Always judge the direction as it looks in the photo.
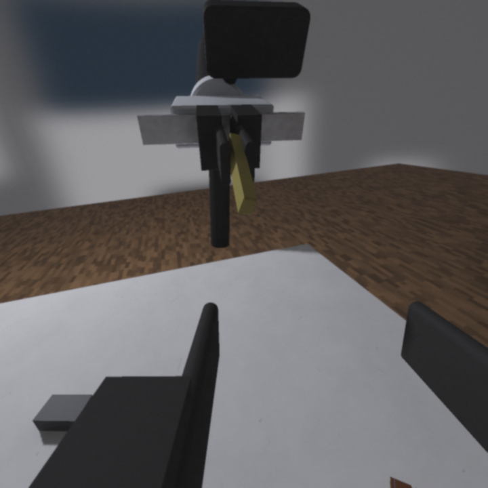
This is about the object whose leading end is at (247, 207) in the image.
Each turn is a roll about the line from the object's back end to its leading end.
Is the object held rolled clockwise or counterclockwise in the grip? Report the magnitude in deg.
15° clockwise
